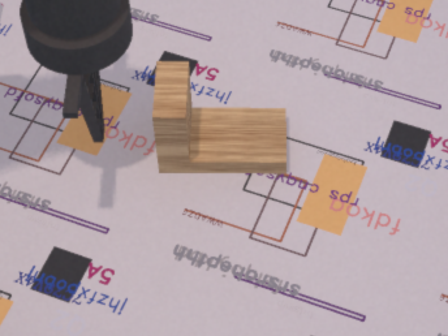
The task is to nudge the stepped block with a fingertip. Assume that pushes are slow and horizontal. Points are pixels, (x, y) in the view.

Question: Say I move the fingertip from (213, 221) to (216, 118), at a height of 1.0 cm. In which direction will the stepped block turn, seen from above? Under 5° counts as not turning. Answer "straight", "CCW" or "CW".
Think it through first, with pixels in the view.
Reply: In the view, it goes mostly up.
The center of mass is at (199, 126). Projected to the push's height, it's at (200, 137).
The push's line passes right of the center of mass.
Pushing up, right of the center of mass, turns it counterclockwise.
Answer: CCW
